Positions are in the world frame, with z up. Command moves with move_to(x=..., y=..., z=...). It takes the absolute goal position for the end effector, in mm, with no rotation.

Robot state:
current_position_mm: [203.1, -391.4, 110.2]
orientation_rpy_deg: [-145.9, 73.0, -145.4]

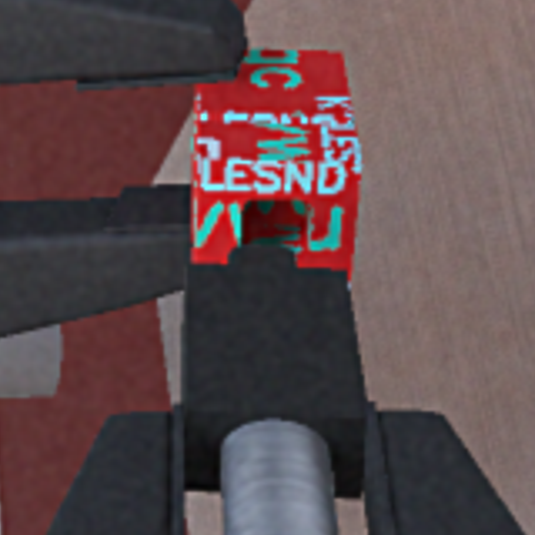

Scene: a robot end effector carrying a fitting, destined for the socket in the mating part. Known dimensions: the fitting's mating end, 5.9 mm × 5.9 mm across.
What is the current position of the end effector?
[203.1, -391.4, 110.2]
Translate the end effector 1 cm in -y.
move_to(x=203.1, y=-401.4, z=110.2)
